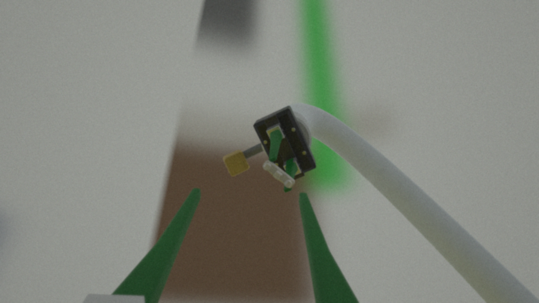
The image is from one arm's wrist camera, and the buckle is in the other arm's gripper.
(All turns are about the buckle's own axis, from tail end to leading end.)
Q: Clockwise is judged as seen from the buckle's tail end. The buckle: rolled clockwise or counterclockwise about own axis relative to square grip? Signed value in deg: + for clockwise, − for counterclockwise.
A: 26.3

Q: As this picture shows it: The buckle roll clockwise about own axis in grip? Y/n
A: No

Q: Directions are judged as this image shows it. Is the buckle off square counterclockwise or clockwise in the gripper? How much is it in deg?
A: Counterclockwise, 26.3 degrees

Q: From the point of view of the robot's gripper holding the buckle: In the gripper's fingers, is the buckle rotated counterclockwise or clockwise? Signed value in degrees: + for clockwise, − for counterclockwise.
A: 26.3
